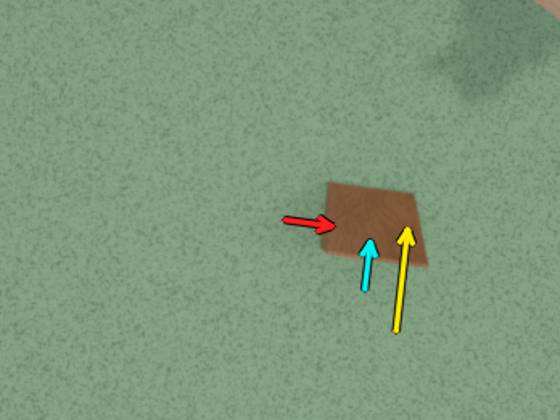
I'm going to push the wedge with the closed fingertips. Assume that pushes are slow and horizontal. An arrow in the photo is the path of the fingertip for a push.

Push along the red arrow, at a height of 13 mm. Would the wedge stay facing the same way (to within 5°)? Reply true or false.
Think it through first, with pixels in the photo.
The push goes from (285, 219) to (331, 226).
In the photo, it goes mostly right.
The center of mass is at (370, 231).
The push's line passes through the center of mass.
Pushing right, through the center of mass, slides it with almost no turn.
Answer: true
